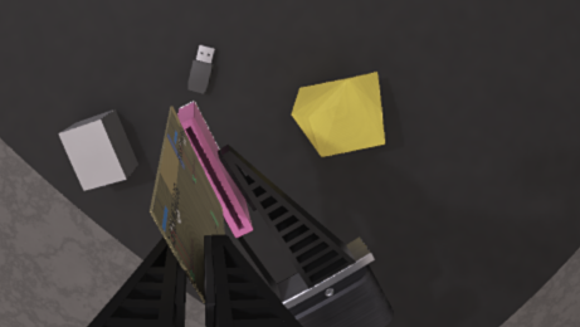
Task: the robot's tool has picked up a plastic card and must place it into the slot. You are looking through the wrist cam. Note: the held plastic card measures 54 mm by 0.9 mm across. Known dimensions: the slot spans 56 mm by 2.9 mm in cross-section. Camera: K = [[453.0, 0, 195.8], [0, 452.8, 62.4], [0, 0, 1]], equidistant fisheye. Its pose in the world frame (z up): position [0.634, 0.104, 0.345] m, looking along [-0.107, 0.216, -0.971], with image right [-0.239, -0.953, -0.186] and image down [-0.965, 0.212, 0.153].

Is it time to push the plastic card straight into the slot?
Not yet. Swing the plastic card's tail end 6° nearer to the camera, pivoting on its tip. Roll it 3° anticlockwise, as seen from its tail end. Shift the plastic card 7.5 mm to the right and 12.7 mm further from the camera. Then push it straight in.

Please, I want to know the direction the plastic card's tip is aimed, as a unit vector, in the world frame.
[0.09, 0.16, -0.98]

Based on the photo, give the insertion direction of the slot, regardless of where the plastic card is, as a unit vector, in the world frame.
[0.00, 0.19, -0.98]

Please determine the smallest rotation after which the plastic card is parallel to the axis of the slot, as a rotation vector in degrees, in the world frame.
[2, 5, 1]

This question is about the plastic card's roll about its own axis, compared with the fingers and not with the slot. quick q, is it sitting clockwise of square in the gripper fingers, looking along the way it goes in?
no

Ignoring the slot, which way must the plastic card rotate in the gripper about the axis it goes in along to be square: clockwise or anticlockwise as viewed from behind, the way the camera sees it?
clockwise
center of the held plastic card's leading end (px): [197, 159]
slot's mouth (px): [215, 180]
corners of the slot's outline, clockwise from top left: [185, 129], [190, 126], [244, 227], [239, 230]
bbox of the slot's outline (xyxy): [185, 126, 244, 230]
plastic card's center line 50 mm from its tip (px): [197, 220]
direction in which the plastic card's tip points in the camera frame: [0.01, -0.21, 0.98]
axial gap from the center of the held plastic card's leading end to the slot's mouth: 5.8 mm
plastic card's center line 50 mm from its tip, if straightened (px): [197, 207]
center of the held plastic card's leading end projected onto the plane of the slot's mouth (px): [197, 155]
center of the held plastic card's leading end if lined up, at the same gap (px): [216, 185]
